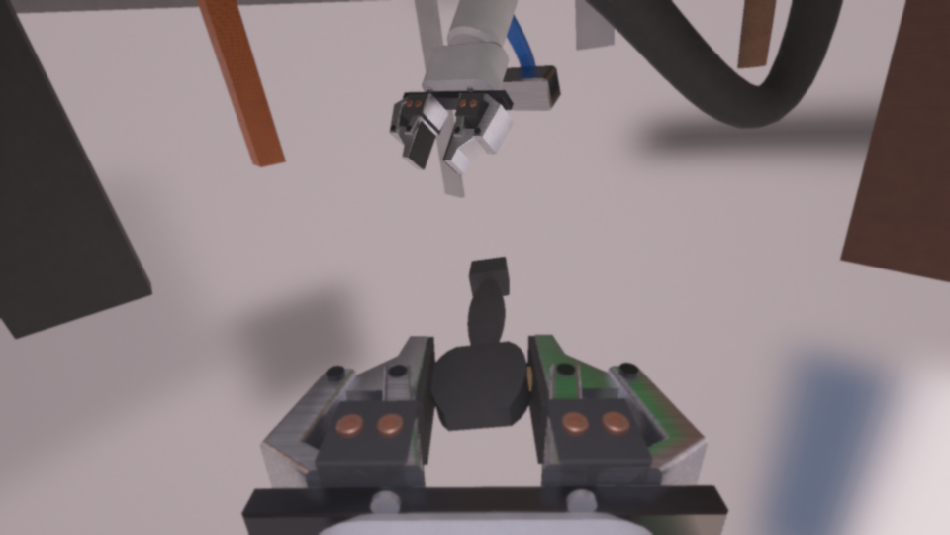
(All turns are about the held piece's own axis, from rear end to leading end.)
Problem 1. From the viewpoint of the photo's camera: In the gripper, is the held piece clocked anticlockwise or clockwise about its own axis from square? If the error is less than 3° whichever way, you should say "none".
anticlockwise
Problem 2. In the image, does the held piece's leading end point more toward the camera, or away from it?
away
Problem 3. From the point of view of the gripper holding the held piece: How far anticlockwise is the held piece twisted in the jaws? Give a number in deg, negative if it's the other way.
9
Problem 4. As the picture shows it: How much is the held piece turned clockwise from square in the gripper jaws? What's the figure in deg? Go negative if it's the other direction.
-9
